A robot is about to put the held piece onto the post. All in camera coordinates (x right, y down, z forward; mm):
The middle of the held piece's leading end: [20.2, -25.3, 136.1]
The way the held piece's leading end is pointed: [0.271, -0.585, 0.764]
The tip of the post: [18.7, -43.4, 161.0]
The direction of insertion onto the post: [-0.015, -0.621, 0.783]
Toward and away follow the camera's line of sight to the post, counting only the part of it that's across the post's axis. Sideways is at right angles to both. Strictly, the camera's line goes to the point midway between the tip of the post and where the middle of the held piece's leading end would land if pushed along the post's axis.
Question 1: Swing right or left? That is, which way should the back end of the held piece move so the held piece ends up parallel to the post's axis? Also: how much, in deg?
Right, 15°
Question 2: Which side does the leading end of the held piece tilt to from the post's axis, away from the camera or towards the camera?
Away
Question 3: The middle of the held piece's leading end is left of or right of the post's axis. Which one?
Right
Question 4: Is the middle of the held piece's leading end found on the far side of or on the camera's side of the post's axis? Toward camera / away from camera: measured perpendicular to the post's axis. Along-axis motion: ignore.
Camera's side
